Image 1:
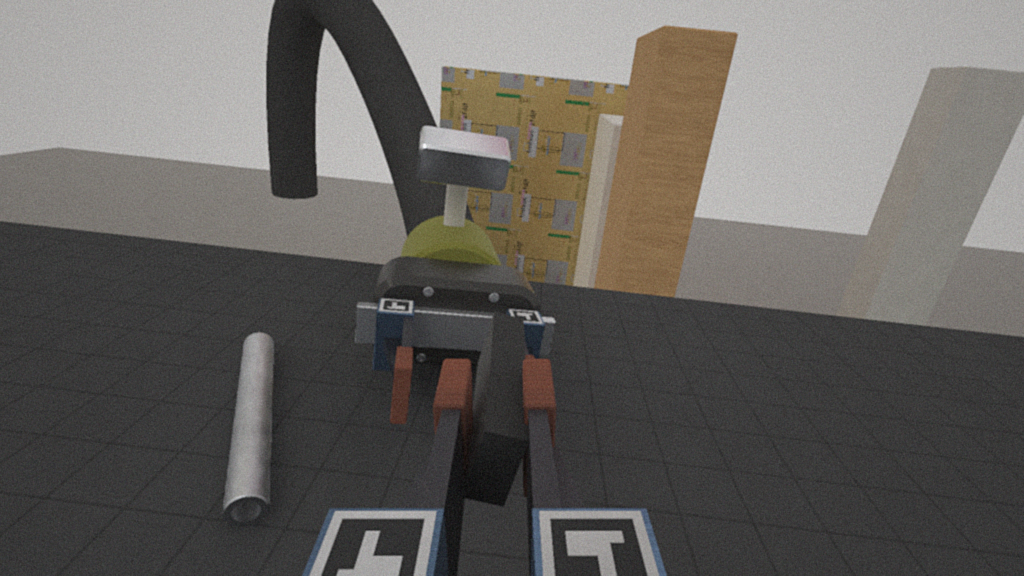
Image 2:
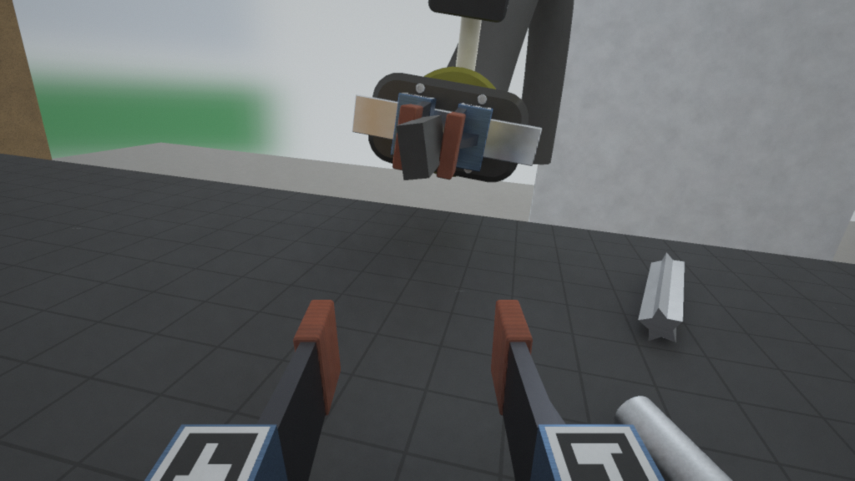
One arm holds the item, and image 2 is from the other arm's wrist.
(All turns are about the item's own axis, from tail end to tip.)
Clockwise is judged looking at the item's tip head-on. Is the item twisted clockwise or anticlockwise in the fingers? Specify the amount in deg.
anticlockwise, 16.4°

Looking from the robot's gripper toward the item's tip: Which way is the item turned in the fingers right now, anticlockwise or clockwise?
clockwise

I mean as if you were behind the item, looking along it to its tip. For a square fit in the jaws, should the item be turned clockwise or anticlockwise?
anticlockwise
